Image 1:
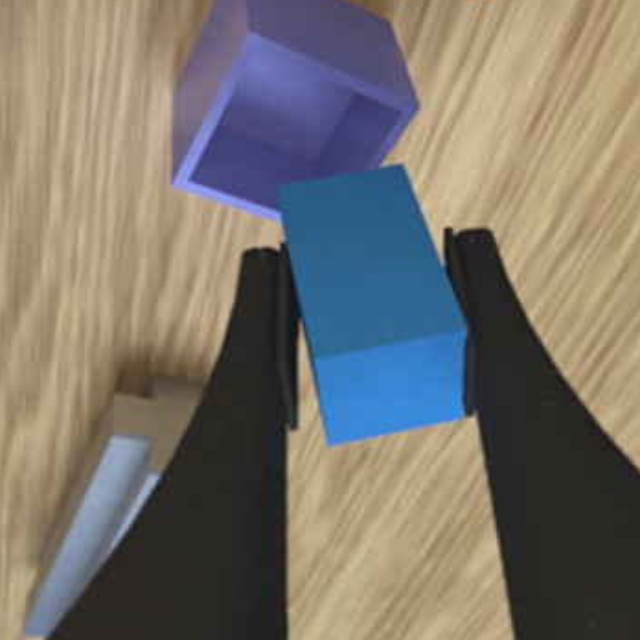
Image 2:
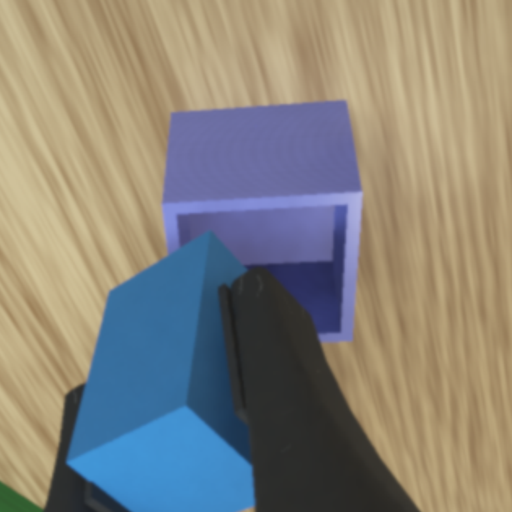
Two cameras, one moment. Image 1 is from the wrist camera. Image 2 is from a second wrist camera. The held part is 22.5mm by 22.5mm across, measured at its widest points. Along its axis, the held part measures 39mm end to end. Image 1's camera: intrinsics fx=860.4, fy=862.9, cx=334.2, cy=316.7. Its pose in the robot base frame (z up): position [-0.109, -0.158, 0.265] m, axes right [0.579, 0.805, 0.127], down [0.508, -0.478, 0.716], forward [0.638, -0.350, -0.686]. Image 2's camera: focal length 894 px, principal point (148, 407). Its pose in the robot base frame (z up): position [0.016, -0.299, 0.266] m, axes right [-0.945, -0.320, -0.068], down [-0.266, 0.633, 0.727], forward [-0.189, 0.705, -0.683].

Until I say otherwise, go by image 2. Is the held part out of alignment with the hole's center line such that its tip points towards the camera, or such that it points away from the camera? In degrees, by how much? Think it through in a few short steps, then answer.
If it were straight, the held part would be seen about 40° from end-on
It's seen about 41° from end-on
Its tail end leans 41 - 40 = 1° away from the camera, so its tip points towards the camera
Answer: Towards, 1°

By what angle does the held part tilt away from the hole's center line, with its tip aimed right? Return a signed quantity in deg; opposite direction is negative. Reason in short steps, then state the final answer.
Tip at (199, 303)
30 mm back along its center line: (180, 432)
If it were straight, that would be at (193, 432)
The difference has a component of 12.5 px left
At about 6.6 px/mm, that's 12.5 / 6.6 = 1.9 mm
Its tail end leans asin(1.9 / 30) = 4° that way, so its tip points right
Answer: 4

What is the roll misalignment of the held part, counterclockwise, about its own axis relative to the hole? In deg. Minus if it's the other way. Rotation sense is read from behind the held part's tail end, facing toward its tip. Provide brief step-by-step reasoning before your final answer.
Across its tip, its midline runs from (150, 330) to (251, 274)
Matched to the hole, that would run from (135, 303) to (264, 303)
So it's rolled about 34° counterclockwise
Answer: 34

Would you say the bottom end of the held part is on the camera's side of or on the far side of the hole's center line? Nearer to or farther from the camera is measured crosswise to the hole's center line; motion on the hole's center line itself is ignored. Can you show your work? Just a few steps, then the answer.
Image 2: tip at (199, 303), hole at (262, 276)
Image 1: tip at (344, 222), hole at (294, 147)
Let g be the gap along the axis, d the offset away from image 2's camera, and s the offset to the right in image 2
s ≈ -11.3 mm
In image 2 it looks 4.1 mm out along the axis: 0.62 g + 0.78 d + 0.04 s = 4.1
In image 1 it looks 14.7 mm out along the axis: 0.58 g - 0.65 d - 0.5 s = 14.7
Solving: g = 11.7 mm, d = -3.5 mm
Answer: Camera's side
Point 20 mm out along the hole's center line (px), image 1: (305, 217)
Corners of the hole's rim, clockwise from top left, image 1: (255, 48), (403, 112), (326, 228), (187, 181)
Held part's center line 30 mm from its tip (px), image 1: (380, 347)
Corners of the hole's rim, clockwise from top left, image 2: (176, 214), (347, 204), (340, 333), (189, 338)
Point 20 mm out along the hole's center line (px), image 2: (265, 350)
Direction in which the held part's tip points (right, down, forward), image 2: [0.13, -0.73, 0.67]
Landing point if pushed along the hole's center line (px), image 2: (200, 262)
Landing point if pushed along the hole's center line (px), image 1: (336, 183)

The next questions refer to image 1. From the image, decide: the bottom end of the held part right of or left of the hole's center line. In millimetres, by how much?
Right, 6.5 mm

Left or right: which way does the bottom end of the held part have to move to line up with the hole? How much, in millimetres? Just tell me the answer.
Left, 6.5 mm
